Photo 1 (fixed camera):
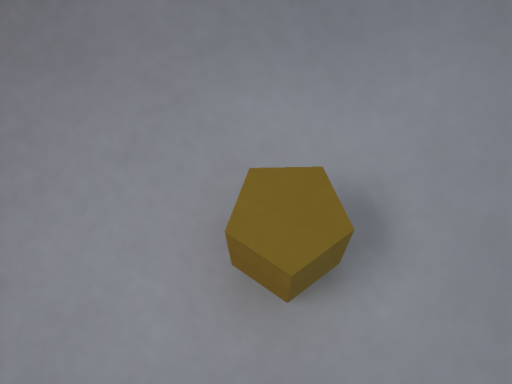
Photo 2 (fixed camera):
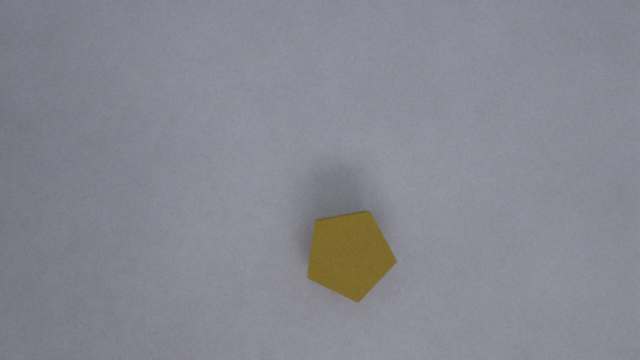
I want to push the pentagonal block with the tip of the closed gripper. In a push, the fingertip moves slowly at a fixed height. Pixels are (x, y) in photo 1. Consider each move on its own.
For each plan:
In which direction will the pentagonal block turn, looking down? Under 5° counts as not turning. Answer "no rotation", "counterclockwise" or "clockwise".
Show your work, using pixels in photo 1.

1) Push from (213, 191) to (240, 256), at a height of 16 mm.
Center of mass: (286, 231)
Looking along the push, its line passes 21 mm right of the center of mass.
Pushing on the right turns it counterclockwise.
Answer: counterclockwise

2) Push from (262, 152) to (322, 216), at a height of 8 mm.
Center of mass: (286, 231)
Looking along the push, its line passes 20 mm left of the center of mass.
Pushing on the left turns it clockwise.
Answer: clockwise

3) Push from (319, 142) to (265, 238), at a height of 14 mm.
Center of mass: (286, 231)
Looking along the push, its line passes 7 mm right of the center of mass.
Pushing on the right turns it counterclockwise.
Answer: counterclockwise

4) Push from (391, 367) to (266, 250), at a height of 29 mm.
Center of mass: (286, 231)
Looking along the push, its line passes 15 mm left of the center of mass.
Pushing on the left turns it clockwise.
Answer: clockwise
